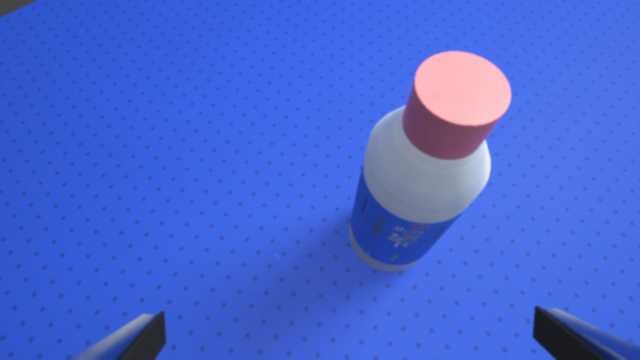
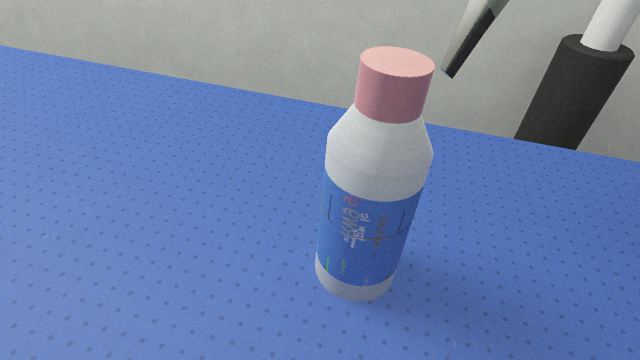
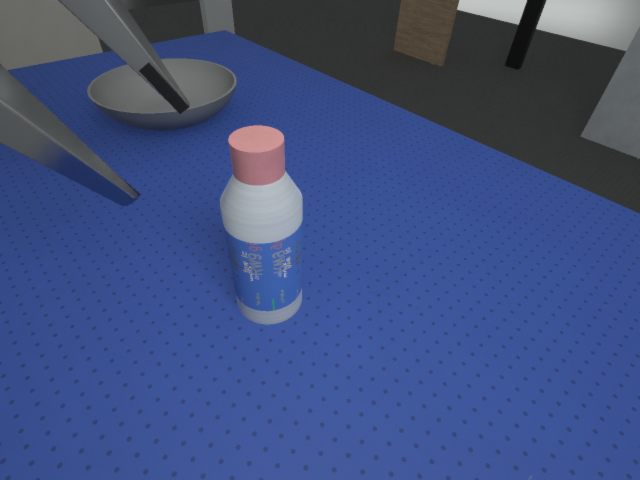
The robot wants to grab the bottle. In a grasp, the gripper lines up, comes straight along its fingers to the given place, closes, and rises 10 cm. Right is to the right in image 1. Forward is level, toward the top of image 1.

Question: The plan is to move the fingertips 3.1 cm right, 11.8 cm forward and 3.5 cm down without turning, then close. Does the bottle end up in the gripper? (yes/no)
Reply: yes

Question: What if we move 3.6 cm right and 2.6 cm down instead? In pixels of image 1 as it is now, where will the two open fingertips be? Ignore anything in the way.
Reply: [299, 335] and [599, 331]

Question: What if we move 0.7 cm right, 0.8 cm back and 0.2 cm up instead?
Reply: [184, 358] and [572, 352]

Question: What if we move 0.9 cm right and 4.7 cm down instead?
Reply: [232, 341] and [496, 337]

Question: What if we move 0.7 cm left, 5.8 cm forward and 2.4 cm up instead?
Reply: [149, 105] and [501, 103]

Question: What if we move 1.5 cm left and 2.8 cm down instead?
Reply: [151, 336] and [449, 332]

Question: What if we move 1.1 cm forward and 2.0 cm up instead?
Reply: [145, 270] and [562, 265]

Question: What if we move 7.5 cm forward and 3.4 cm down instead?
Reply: [223, 156] and [452, 154]
